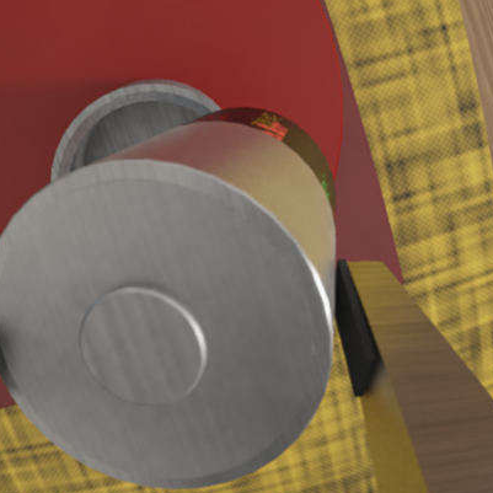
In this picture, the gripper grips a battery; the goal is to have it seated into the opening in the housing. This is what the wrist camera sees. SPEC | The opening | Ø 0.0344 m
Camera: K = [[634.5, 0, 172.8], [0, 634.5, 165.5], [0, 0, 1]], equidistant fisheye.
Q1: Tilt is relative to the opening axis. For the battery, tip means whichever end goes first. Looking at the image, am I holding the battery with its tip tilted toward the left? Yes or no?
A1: No
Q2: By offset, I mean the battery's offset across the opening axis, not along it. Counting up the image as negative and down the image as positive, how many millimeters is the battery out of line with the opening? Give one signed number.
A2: -0.7 mm
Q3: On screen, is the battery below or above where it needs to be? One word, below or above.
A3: above
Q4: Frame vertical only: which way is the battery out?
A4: Toward the top
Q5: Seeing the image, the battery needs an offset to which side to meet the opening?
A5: The left
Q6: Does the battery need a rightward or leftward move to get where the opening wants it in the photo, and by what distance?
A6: Leftward, 16.6 mm
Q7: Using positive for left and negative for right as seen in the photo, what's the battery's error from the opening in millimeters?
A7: -16.6 mm
